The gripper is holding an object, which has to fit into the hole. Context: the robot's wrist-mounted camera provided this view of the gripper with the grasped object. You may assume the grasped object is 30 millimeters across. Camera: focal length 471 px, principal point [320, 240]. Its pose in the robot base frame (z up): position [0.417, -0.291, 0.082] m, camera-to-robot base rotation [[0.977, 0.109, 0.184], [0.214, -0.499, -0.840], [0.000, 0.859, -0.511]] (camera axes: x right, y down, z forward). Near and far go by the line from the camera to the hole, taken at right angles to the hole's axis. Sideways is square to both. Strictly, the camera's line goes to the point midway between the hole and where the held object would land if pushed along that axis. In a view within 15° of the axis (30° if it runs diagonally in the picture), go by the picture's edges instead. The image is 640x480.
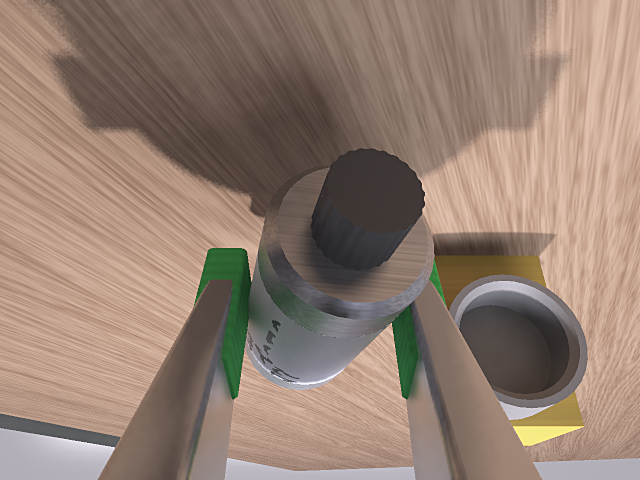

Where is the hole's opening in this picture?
[516, 336]

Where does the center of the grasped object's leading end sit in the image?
[298, 334]

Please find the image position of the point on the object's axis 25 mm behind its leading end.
[316, 301]

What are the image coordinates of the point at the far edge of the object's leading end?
[321, 297]

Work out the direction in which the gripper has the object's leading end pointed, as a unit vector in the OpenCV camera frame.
[-0.20, 0.48, 0.86]

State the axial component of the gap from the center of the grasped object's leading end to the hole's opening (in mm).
8.7

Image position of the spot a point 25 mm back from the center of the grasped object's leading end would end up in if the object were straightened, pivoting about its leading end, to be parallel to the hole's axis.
[293, 297]

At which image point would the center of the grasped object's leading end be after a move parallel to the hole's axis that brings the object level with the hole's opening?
[299, 344]

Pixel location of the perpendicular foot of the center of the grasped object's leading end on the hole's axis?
[527, 325]

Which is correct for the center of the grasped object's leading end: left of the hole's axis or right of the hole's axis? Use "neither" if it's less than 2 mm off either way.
Left

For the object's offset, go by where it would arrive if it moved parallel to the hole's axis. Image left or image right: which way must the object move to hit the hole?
Image right

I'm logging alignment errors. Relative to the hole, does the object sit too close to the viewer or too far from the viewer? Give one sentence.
It sits too close to the viewer.

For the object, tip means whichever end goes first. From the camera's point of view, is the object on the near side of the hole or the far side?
The near side.

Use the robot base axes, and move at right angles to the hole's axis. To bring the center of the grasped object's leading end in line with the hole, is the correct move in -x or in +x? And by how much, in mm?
61.5 mm +x

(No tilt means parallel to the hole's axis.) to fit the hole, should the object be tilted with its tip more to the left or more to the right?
right

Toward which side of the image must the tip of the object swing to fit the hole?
Right

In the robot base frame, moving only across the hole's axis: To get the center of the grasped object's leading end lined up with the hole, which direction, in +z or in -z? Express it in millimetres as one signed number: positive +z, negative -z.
-2.5

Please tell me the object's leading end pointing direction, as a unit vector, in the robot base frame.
[0.01, -1.00, -0.03]

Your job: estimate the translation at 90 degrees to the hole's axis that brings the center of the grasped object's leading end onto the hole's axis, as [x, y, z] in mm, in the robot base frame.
[61.5, 13.4, -2.5]

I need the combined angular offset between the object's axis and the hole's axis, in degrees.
12
